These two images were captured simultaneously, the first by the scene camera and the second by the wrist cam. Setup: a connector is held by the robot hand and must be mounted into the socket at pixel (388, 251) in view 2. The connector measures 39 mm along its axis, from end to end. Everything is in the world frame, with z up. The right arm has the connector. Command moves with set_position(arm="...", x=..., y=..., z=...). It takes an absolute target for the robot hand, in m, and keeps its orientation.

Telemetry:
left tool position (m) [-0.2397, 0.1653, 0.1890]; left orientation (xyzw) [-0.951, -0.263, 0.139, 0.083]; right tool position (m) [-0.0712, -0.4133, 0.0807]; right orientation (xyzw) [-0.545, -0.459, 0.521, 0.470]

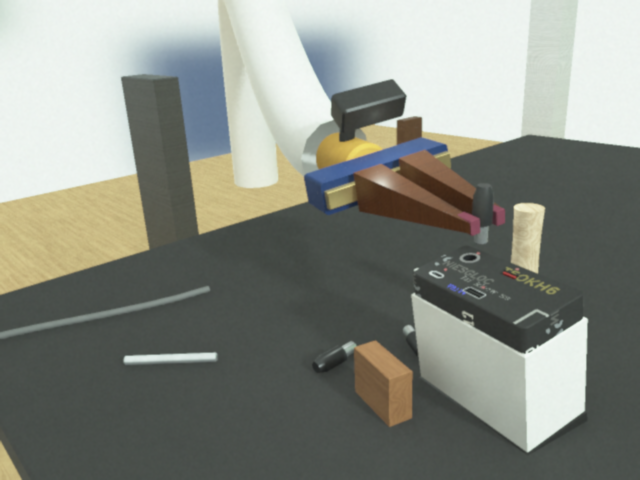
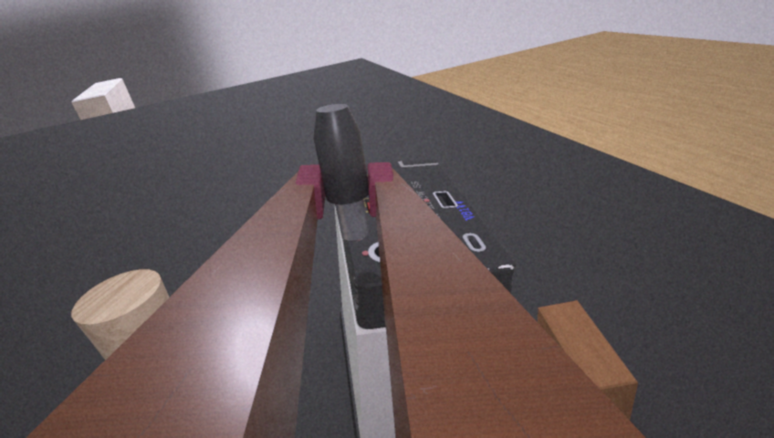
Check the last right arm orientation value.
[-0.545, -0.459, 0.521, 0.470]
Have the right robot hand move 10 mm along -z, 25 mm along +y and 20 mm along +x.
set_position(arm="right", x=-0.0512, y=-0.3883, z=0.0707)
